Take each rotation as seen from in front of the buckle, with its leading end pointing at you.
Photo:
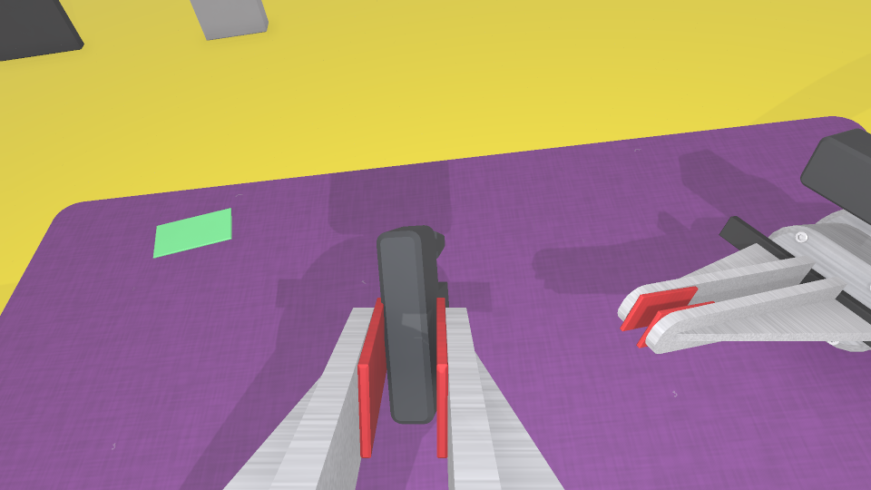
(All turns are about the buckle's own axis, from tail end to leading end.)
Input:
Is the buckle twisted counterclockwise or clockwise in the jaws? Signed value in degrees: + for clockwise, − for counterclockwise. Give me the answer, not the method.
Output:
4
